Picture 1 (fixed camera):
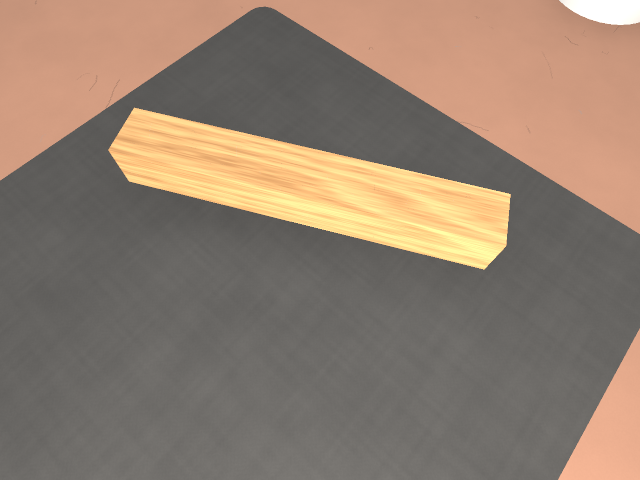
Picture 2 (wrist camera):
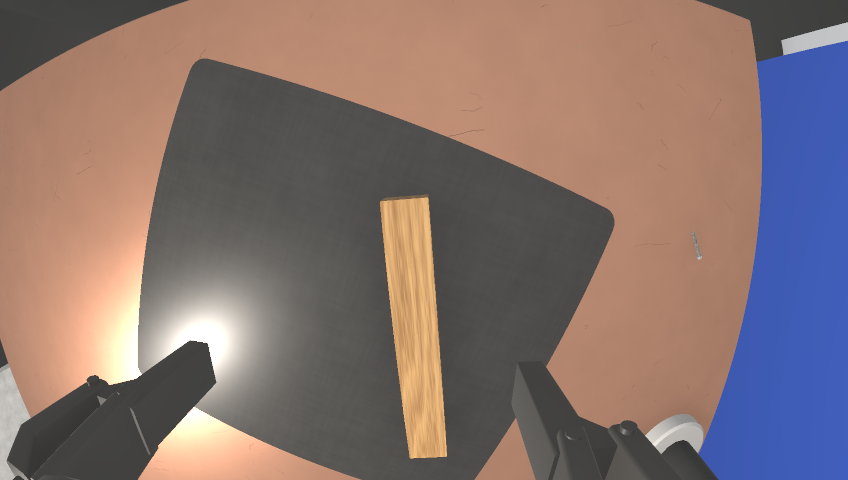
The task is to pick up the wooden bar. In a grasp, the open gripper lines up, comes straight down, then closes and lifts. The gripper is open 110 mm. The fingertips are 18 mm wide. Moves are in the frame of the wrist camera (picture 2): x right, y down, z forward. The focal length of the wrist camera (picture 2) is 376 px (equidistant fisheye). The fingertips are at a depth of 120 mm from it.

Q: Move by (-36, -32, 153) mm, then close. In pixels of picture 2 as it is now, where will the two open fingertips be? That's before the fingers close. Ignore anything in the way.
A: (274, 259) and (416, 263)

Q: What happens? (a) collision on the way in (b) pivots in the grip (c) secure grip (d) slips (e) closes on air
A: a

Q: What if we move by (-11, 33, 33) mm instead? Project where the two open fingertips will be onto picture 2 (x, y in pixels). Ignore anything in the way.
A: (236, 404) and (468, 425)

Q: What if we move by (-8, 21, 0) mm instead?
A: (202, 410) and (487, 438)

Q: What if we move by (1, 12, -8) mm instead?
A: (207, 399) and (518, 424)

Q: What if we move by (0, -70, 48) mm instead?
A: (259, 191) and (491, 193)
